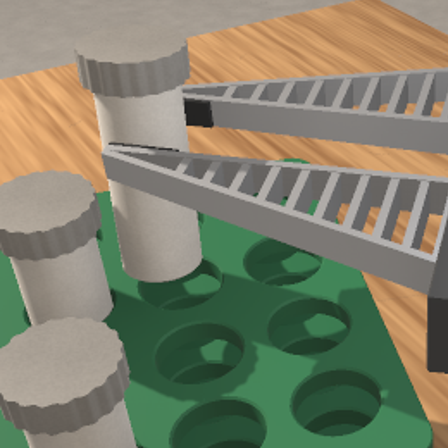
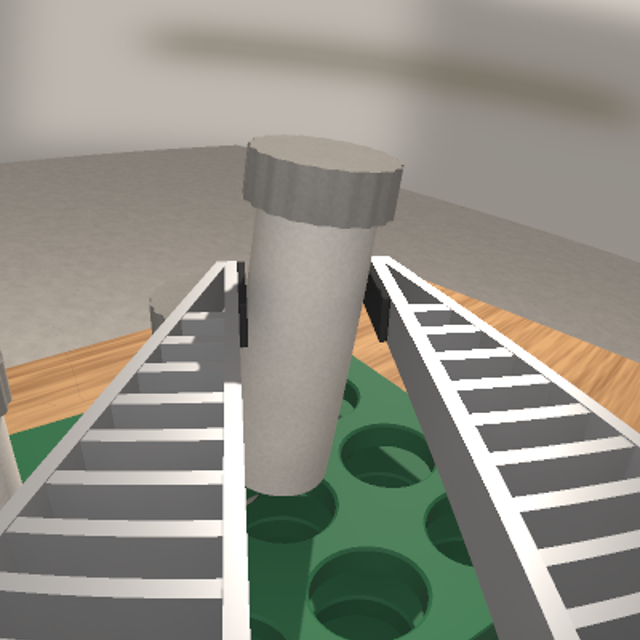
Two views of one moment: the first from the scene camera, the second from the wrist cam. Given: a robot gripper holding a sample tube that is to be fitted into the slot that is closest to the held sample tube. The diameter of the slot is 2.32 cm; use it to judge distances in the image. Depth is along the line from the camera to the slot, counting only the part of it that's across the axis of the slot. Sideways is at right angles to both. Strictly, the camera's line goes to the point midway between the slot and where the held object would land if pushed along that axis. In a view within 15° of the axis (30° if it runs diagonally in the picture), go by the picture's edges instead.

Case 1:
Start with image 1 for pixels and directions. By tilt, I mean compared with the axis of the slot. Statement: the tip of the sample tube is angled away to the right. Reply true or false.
false
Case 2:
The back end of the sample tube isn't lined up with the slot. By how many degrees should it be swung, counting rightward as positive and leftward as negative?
-3°
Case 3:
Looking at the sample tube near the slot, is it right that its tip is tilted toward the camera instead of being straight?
Yes
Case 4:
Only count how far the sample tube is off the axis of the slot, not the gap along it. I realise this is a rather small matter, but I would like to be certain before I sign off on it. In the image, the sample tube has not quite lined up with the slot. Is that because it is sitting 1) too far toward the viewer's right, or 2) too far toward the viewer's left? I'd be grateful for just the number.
2
